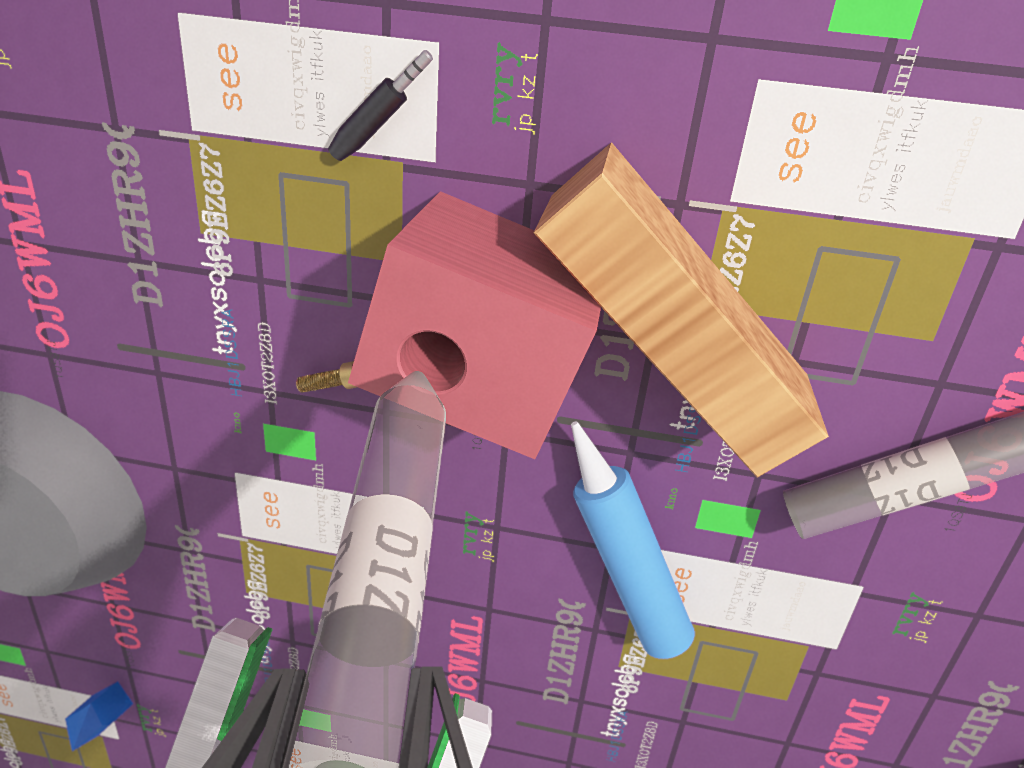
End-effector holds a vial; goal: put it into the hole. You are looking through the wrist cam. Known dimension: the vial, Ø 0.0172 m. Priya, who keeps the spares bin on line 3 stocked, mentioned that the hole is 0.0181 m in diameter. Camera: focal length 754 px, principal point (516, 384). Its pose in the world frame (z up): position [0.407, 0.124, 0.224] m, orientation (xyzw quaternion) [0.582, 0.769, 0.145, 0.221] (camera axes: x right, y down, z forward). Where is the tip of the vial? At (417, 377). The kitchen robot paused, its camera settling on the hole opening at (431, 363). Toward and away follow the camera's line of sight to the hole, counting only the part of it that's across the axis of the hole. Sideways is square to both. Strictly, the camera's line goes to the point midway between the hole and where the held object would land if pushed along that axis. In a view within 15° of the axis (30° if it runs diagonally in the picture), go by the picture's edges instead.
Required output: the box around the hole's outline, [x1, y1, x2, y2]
[399, 332, 464, 392]

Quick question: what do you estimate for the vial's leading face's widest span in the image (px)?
17 px

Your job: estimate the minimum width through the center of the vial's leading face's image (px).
14 px

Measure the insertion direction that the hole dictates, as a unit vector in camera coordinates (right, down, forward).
[0.17, -0.48, 0.86]

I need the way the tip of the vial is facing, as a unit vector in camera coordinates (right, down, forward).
[0.00, -0.58, 0.82]

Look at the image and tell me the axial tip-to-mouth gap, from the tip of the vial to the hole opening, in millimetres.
9.6 mm

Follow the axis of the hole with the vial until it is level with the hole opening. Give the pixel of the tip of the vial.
(427, 360)

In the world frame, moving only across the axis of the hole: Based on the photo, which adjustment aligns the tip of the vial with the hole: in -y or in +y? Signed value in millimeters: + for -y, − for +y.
-1.2

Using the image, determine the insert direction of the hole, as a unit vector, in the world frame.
[0.00, 0.00, -1.00]

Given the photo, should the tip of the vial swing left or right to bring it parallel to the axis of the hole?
Right

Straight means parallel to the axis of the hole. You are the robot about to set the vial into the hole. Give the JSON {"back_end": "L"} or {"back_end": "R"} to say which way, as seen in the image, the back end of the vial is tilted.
{"back_end": "R"}
